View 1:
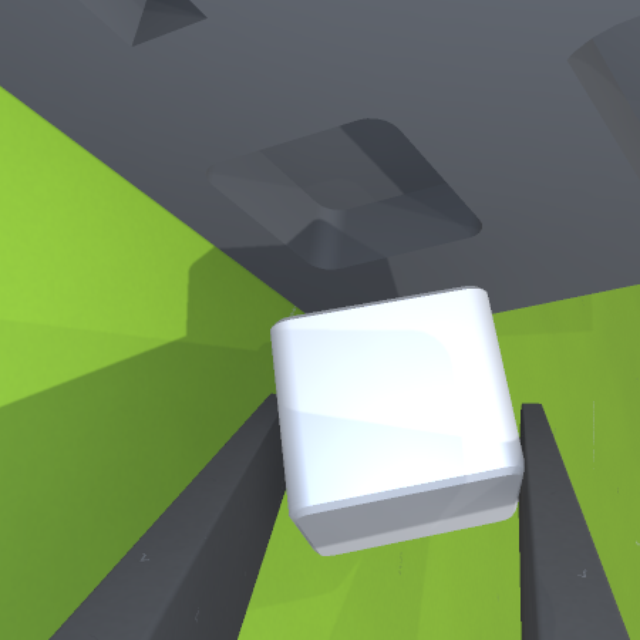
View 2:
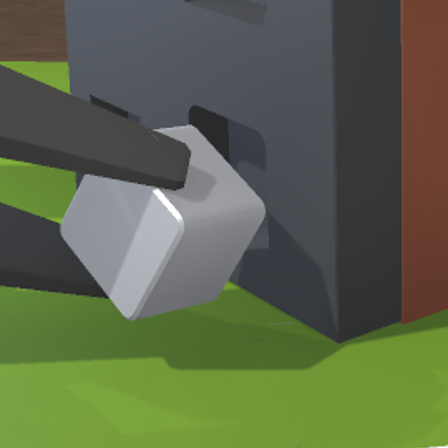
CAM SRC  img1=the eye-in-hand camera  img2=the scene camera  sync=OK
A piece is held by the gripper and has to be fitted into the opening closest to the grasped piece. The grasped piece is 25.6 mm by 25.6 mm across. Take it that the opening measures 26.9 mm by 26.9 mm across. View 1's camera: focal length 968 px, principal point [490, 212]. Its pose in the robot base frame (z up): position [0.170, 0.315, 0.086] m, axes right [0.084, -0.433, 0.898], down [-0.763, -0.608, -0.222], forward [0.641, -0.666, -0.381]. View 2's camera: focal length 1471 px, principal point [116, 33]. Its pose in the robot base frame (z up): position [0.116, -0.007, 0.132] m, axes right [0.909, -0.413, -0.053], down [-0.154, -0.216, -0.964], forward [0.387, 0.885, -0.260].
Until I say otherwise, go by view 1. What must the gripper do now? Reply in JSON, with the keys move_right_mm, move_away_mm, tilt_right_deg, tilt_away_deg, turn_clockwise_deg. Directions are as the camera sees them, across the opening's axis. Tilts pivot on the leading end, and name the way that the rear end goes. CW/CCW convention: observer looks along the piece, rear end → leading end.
{"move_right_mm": -6.6, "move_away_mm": -9.2, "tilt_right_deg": -14, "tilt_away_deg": -3, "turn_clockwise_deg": -27}
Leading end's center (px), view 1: [385, 339]
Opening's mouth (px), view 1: [348, 202]
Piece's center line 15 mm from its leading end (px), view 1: [404, 455]
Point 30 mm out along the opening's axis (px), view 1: [317, 430]
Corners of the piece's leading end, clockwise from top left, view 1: [272, 319], [481, 283], [477, 356], [302, 388]
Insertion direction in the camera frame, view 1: [0.03, -0.83, 0.56]
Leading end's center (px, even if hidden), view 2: [202, 212]
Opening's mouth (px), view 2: [227, 179]
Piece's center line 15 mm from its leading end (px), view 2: [146, 222]
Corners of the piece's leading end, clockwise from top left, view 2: [191, 124], [268, 208], [214, 301], [143, 215]
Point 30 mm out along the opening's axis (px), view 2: [101, 214]
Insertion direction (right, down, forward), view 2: [0.85, -0.18, 0.49]
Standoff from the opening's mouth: 13.9 mm
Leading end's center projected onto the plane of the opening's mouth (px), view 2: [260, 195]
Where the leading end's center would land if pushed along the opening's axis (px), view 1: [394, 246]
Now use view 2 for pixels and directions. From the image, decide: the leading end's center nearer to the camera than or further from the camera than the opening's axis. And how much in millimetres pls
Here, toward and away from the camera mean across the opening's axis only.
10.2 mm nearer
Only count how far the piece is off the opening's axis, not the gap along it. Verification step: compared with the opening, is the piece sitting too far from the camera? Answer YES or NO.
NO
